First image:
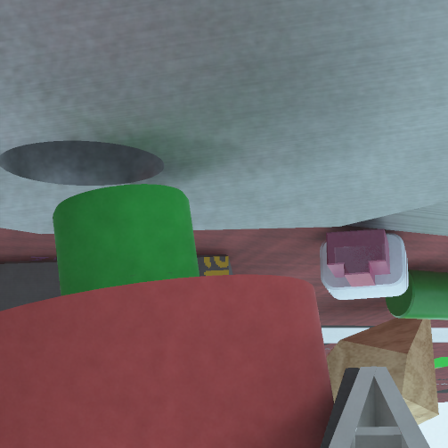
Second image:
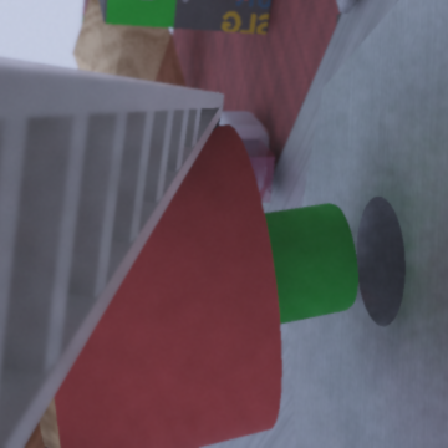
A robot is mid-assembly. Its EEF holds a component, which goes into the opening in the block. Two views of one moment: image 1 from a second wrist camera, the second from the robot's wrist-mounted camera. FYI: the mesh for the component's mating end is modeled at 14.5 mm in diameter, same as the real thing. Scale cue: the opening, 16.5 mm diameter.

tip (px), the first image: (121, 203)
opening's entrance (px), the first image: (83, 164)
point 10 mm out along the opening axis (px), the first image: (80, 257)
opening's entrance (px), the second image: (379, 260)
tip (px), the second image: (341, 255)
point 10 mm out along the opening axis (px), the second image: (304, 264)
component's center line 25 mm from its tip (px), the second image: (148, 290)
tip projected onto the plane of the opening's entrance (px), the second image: (360, 254)
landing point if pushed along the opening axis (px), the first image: (122, 180)

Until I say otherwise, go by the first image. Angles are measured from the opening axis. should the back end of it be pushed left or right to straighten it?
left

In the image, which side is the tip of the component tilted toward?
Left

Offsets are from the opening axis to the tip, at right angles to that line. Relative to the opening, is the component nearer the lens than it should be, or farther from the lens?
Farther
